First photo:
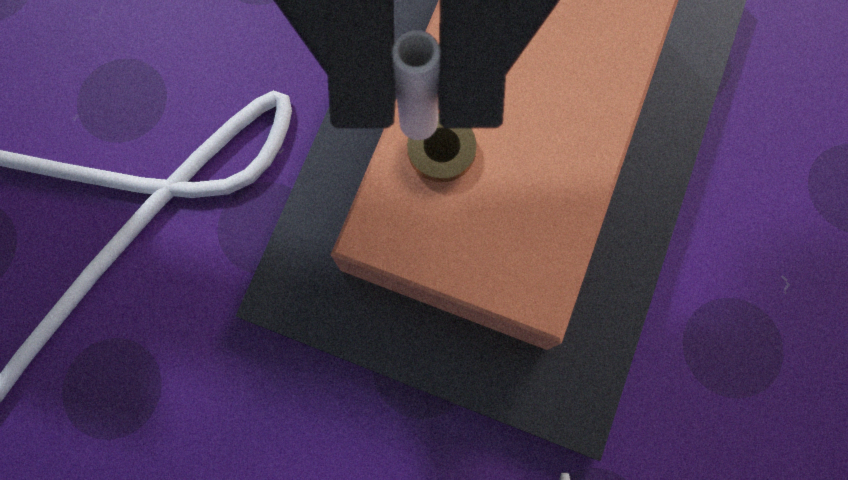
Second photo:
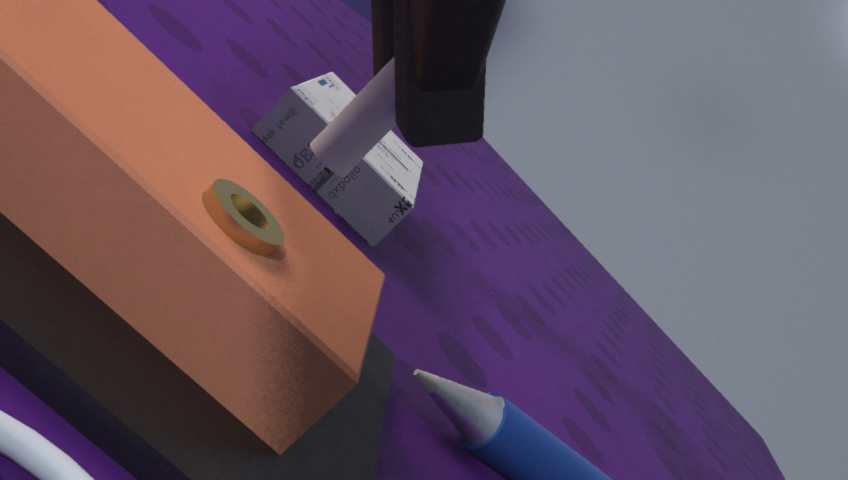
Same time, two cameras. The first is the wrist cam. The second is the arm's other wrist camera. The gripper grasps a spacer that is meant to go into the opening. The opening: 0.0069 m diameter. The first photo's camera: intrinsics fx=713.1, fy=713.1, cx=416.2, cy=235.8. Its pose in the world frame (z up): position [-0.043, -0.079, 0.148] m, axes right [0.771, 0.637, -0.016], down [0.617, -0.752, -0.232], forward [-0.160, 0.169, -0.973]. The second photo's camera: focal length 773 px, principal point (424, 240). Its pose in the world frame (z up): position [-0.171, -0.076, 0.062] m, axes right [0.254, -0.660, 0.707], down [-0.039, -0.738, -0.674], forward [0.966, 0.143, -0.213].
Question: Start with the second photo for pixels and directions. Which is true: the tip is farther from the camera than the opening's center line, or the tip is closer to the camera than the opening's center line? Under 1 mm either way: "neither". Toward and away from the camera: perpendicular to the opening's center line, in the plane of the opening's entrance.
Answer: closer
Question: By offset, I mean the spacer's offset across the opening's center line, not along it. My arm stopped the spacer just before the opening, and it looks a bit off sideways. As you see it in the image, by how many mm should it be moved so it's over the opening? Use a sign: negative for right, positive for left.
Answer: +2.7 mm
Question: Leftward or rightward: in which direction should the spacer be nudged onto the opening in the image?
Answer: Leftward
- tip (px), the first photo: (418, 122)
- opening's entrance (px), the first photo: (441, 144)
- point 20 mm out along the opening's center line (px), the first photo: (444, 99)
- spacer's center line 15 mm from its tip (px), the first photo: (417, 82)
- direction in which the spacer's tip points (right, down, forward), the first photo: [0.02, 0.23, 0.97]
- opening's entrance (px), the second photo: (249, 211)
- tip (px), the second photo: (327, 160)
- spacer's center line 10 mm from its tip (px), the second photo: (379, 107)
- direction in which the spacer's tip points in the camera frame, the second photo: [-0.71, 0.67, 0.21]
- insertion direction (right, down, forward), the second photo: [-0.71, 0.67, 0.21]
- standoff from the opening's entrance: 14.1 mm
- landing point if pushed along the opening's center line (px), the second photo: (258, 230)
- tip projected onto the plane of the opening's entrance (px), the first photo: (419, 151)
